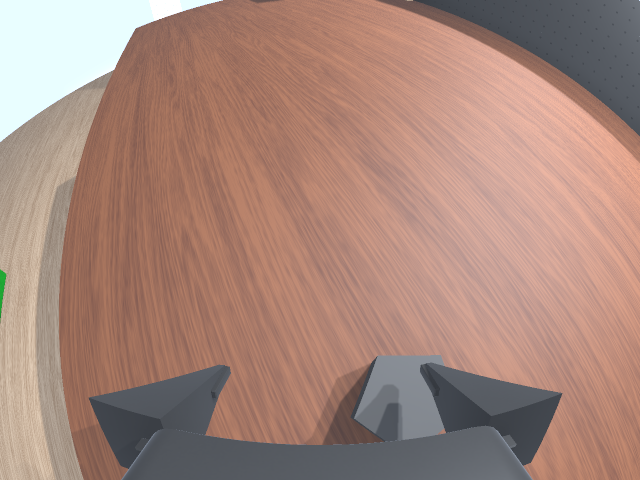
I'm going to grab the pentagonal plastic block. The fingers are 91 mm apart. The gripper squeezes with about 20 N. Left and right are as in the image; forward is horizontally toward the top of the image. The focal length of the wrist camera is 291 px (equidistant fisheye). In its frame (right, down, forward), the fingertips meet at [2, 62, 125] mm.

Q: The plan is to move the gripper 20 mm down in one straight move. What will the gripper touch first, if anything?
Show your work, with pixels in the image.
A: Path of the gripper's tip: [325, 373] to [325, 378]
Height above the table: 39 mm to 19 mm
After 16 mm, a finger hits the pentagonal plastic block at [415, 377].
Answer: The pentagonal plastic block
